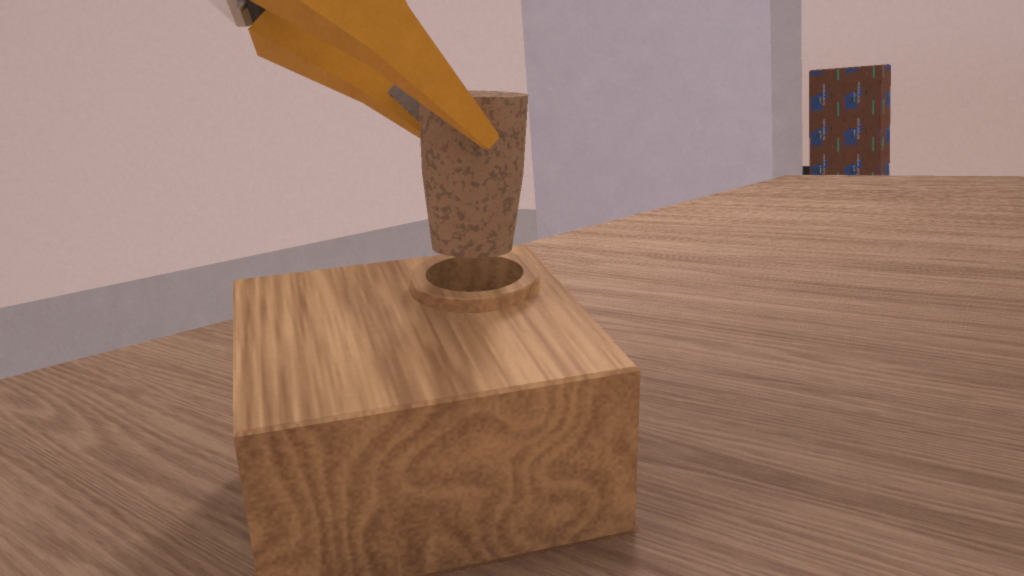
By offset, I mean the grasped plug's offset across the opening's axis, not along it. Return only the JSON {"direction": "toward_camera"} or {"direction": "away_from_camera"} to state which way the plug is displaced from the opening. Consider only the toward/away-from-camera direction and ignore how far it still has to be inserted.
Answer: {"direction": "toward_camera"}
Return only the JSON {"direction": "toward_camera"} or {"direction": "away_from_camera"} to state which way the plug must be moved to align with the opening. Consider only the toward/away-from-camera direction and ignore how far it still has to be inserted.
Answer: {"direction": "away_from_camera"}
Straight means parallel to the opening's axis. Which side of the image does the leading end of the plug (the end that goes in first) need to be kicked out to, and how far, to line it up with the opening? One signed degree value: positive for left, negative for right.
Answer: -3°
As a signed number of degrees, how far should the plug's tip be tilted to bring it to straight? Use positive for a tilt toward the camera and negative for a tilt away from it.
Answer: -7°
